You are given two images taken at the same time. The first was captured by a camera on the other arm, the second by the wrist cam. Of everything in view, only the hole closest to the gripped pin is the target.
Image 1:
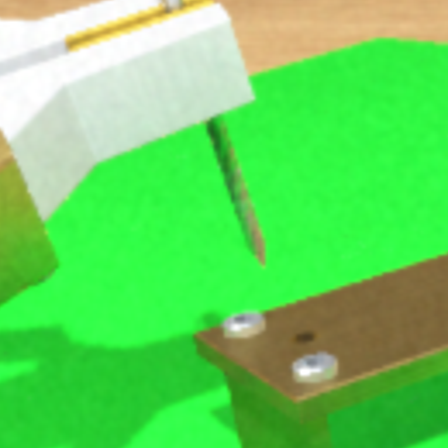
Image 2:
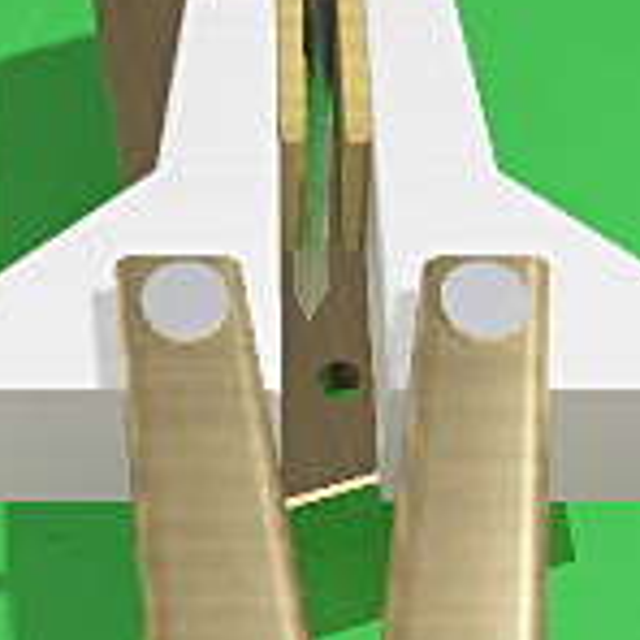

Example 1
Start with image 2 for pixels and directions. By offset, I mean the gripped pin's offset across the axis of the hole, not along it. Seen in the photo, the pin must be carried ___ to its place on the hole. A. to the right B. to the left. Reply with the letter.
A

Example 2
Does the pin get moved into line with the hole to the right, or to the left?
right

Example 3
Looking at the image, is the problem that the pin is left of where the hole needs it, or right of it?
It's left of it.

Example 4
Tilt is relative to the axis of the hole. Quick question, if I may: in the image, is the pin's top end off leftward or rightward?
It is off 10° rightward.

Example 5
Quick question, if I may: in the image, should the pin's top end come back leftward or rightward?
It should come back 10° leftward.

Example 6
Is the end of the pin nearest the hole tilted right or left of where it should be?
left

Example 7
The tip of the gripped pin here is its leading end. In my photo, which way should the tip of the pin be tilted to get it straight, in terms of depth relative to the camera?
Toward the camera

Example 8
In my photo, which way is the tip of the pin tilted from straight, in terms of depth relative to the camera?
Away from the camera

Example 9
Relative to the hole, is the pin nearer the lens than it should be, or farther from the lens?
Nearer

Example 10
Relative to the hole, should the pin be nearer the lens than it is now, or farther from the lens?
Farther

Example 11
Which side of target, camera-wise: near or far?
Near.
